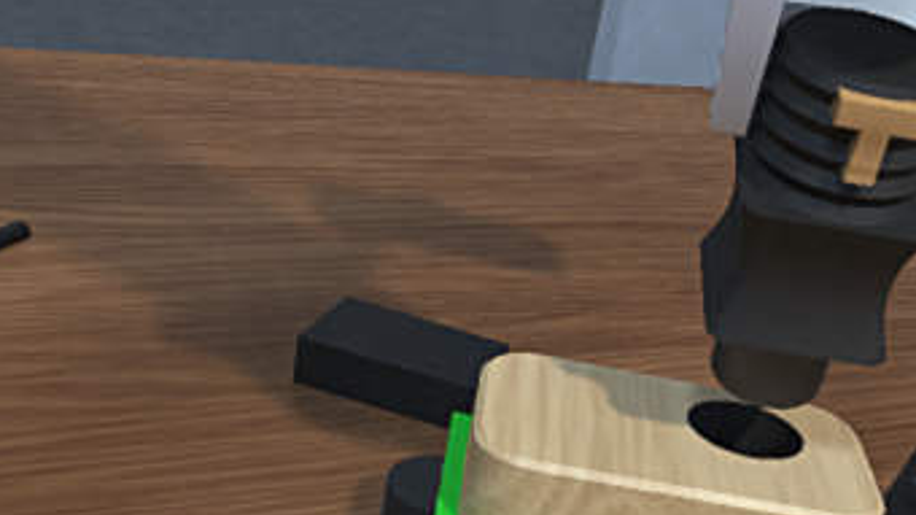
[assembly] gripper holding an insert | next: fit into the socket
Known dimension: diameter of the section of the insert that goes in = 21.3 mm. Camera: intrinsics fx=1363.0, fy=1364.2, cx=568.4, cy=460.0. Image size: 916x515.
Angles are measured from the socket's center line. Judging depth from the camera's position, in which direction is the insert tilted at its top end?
Toward the camera's position
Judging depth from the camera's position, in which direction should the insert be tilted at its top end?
Away from the camera's position
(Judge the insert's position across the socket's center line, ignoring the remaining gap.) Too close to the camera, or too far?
Too close.
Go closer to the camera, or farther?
Farther.
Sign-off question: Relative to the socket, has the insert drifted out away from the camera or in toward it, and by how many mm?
In toward the camera, 3 mm
